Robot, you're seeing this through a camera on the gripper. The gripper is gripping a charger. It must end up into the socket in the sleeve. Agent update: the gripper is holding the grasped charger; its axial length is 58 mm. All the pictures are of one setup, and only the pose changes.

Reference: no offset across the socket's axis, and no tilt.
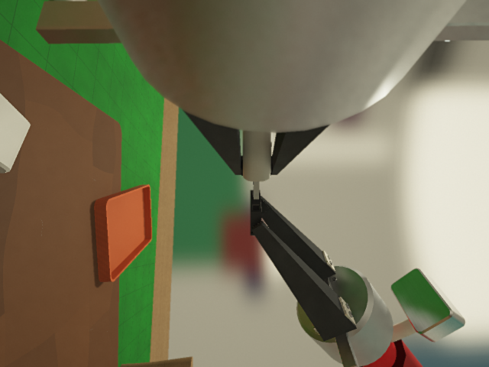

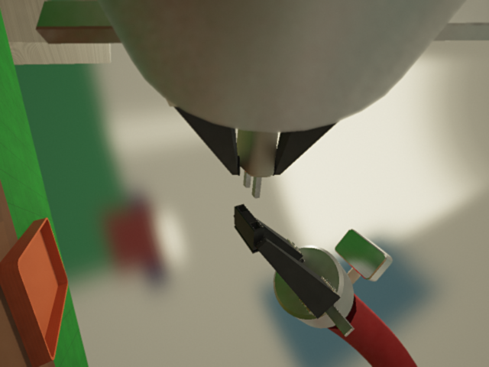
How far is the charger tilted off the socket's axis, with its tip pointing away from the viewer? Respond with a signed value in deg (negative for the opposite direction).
-14
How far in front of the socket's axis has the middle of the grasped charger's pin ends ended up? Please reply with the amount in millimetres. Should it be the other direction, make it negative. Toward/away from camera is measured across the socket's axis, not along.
-12.0
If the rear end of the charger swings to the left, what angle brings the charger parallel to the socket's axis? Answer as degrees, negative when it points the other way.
+2
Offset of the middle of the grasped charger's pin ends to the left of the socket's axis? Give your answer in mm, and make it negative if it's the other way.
-0.8
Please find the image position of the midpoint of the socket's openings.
[248, 216]

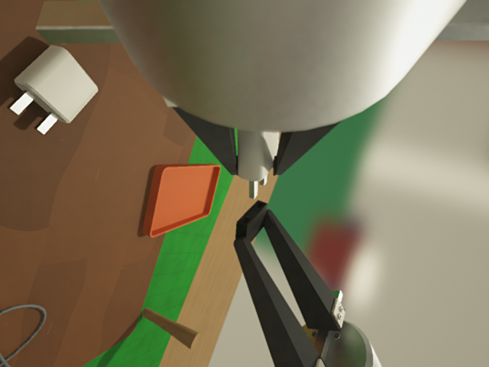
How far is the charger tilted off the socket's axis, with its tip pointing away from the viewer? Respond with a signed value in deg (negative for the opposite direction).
-2
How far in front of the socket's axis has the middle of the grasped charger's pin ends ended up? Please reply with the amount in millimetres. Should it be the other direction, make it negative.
-19.8
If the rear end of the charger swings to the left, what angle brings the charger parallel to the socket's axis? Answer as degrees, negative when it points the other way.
-5
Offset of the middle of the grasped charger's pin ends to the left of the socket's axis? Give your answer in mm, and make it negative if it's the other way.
-2.1
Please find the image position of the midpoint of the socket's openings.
[253, 211]

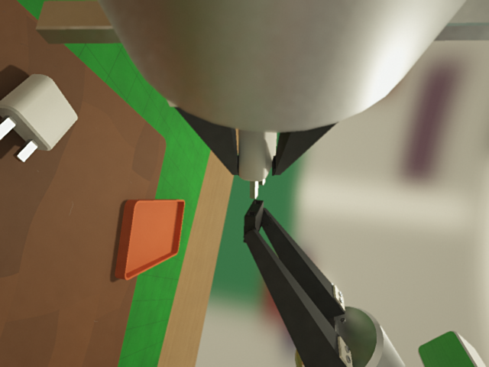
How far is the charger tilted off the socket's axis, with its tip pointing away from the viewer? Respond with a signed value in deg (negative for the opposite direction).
+9
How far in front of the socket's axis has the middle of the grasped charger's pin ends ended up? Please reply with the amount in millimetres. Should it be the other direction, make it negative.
-2.7
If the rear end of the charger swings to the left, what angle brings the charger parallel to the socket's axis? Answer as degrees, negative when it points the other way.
-2
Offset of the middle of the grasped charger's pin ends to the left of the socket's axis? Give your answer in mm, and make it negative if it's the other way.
-1.6
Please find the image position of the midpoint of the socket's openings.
[254, 207]

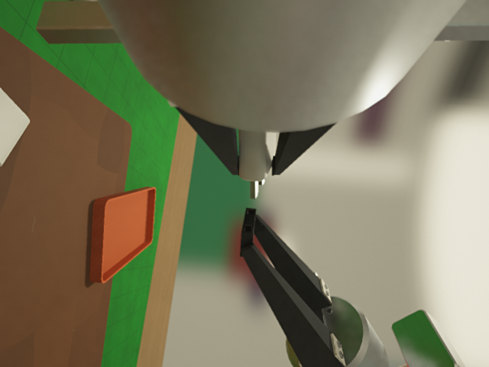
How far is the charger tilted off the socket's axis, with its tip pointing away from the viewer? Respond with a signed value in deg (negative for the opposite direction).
+2
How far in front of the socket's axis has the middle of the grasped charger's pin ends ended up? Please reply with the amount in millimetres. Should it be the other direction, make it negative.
-16.4
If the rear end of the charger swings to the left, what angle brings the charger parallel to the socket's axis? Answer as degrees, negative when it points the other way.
-4
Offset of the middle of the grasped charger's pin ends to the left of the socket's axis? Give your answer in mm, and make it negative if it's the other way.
-4.3
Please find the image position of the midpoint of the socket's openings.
[249, 219]

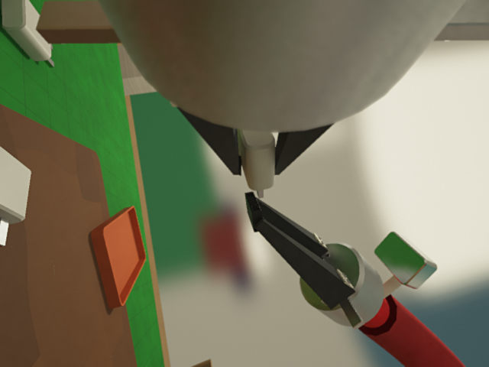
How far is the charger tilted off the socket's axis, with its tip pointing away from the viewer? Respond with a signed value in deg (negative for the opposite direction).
+21
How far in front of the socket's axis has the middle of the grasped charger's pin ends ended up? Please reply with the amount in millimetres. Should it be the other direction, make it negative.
+15.7
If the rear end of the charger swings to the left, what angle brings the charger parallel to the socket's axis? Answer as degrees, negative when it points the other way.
+2
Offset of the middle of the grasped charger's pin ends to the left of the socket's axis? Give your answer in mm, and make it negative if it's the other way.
-5.1
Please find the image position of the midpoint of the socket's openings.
[252, 200]

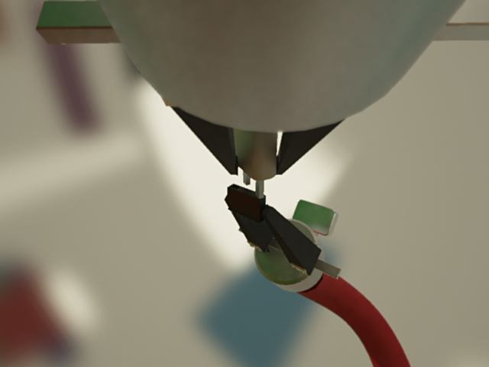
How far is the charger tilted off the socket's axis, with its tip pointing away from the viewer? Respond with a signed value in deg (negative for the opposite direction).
0
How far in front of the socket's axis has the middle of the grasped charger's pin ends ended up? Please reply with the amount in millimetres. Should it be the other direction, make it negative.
+2.2
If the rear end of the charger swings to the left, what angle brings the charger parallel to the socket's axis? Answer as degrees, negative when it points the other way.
0
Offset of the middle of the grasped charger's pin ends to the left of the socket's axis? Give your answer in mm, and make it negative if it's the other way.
-5.4
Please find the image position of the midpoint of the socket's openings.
[246, 190]
